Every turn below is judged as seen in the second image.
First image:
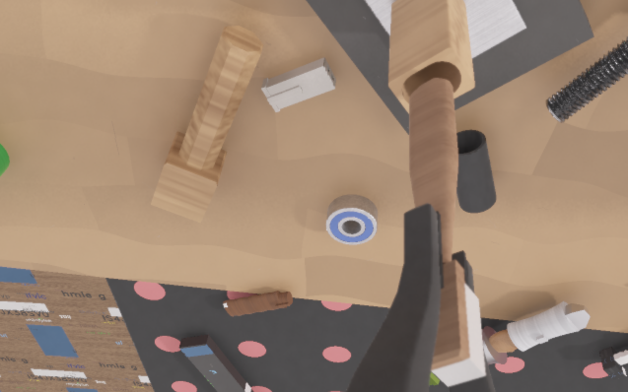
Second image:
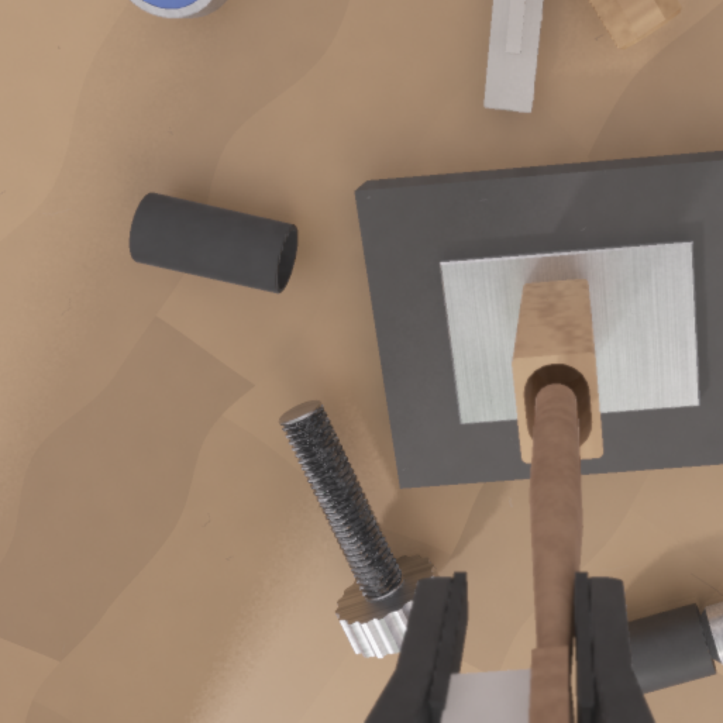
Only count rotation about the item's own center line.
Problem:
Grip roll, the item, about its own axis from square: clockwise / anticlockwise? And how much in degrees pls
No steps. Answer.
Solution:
anticlockwise, 5°
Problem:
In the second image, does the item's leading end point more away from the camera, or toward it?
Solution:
away
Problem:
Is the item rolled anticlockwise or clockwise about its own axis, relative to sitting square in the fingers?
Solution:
anticlockwise
